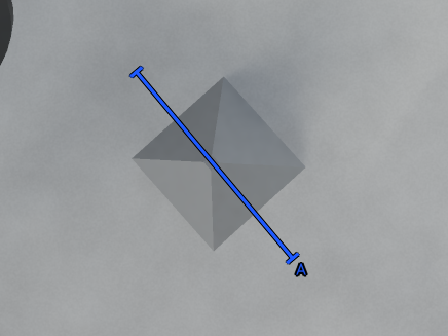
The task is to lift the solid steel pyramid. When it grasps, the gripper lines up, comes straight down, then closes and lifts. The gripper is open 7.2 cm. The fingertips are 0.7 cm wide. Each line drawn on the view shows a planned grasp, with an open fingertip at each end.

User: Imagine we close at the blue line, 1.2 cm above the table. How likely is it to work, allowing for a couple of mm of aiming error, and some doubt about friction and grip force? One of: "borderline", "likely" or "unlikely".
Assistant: unlikely
